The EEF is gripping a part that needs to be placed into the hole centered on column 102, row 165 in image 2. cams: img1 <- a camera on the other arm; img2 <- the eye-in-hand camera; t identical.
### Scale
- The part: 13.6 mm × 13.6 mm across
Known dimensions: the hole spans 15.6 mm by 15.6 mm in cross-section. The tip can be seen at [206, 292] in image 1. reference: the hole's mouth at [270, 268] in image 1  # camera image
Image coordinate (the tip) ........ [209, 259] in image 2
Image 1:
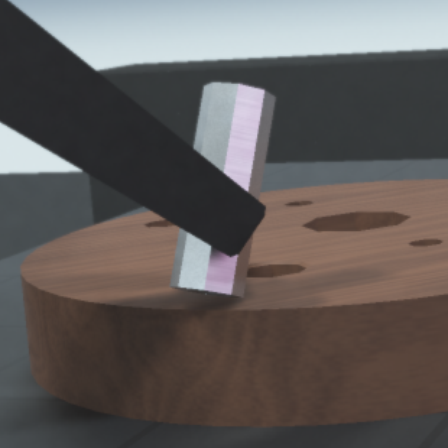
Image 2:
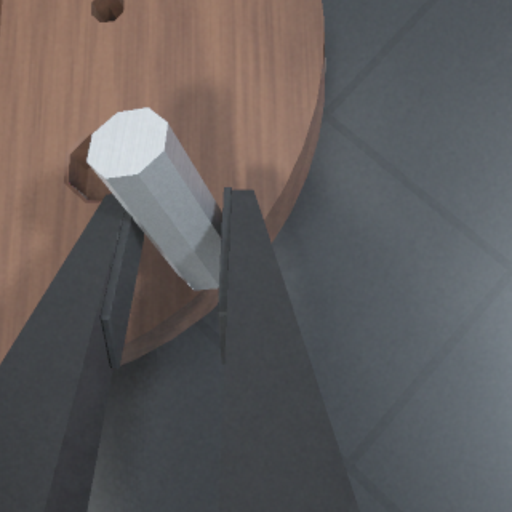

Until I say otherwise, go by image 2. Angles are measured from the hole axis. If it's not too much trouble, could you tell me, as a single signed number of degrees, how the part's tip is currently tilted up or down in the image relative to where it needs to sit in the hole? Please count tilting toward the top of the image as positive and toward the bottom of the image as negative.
-18°
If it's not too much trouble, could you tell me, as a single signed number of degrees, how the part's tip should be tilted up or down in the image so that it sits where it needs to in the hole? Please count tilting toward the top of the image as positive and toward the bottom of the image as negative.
+18°
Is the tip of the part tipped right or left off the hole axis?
right
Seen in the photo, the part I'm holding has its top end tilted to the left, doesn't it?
Yes
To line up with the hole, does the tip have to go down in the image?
no
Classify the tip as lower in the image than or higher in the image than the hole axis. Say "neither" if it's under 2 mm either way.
lower
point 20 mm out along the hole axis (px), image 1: [262, 180]
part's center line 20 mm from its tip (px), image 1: [222, 194]
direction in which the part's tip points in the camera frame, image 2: [0.26, 0.55, 0.79]
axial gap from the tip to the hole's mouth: 2.8 mm
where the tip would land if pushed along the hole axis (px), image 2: [212, 261]
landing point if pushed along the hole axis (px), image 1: [207, 306]
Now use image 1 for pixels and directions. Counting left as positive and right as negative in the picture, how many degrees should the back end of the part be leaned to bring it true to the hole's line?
14°
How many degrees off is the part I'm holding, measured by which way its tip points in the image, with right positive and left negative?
-14°
